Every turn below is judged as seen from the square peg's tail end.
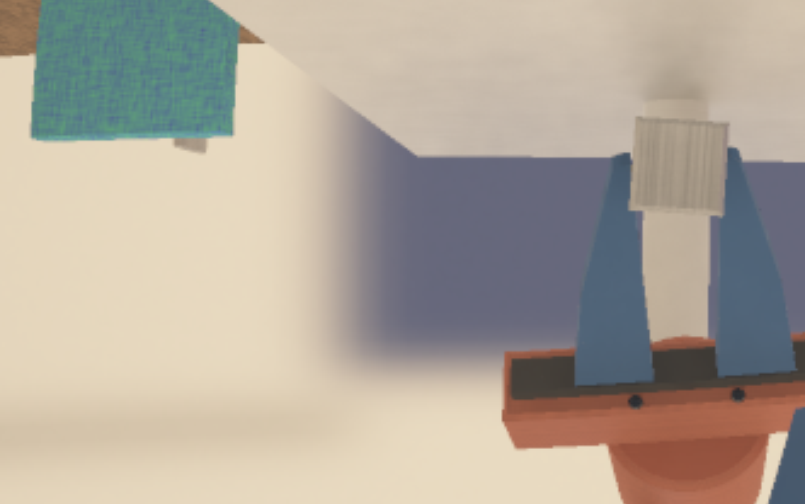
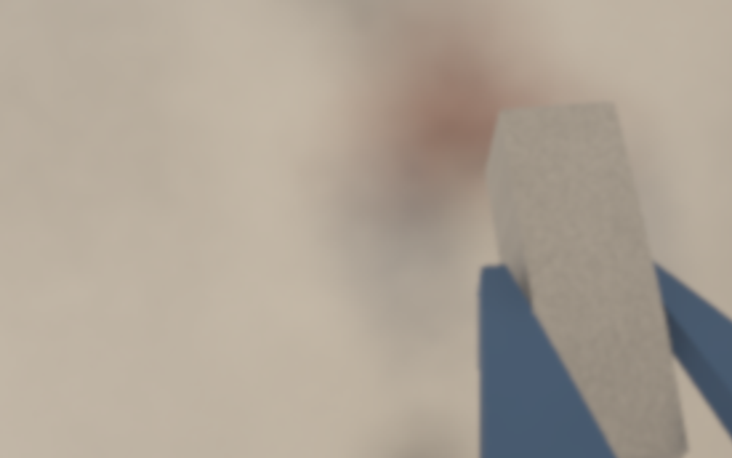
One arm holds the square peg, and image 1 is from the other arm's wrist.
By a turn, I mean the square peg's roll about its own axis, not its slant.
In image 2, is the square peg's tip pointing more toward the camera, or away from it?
away

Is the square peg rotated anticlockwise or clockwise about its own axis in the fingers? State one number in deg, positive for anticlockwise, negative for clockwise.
8

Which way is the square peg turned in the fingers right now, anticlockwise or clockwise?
anticlockwise
